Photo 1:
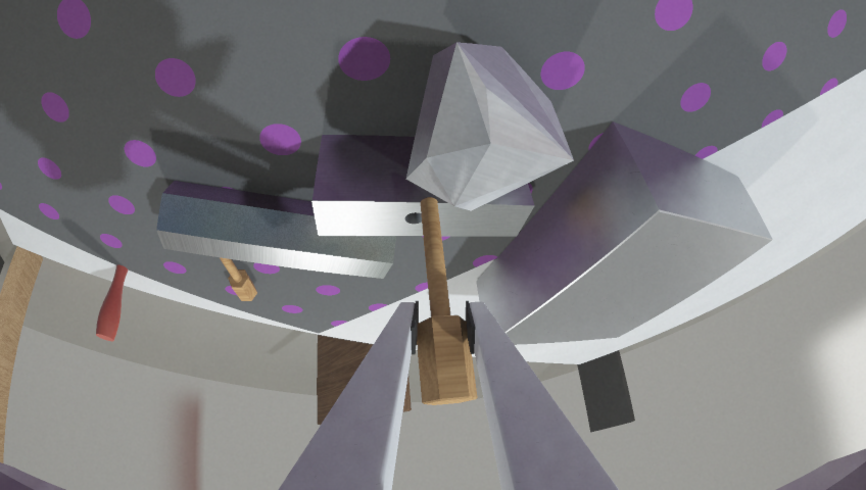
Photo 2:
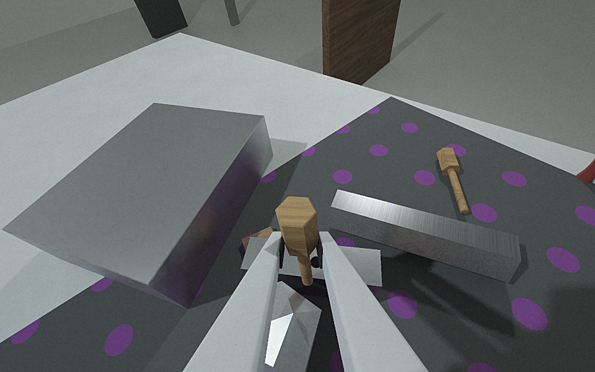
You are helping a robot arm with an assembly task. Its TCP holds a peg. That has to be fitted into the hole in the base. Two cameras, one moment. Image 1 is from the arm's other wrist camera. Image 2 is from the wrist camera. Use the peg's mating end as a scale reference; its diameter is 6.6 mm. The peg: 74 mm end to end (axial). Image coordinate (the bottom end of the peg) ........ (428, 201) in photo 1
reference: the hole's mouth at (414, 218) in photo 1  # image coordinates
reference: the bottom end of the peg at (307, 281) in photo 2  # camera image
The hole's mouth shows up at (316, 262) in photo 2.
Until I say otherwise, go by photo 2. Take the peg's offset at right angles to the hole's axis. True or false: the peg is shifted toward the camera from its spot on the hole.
True

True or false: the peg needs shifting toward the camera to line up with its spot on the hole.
False

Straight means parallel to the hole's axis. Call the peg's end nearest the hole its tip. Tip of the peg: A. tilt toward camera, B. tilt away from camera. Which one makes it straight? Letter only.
B
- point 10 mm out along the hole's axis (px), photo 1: (416, 238)
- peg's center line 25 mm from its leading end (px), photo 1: (434, 258)
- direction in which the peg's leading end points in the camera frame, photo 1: [-0.10, -0.86, 0.51]
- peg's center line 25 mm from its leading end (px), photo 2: (304, 263)
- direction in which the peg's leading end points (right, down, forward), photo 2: [0.10, 0.67, 0.74]
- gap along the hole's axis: 1 mm
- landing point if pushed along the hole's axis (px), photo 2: (307, 281)
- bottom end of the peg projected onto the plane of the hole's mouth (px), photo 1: (428, 198)
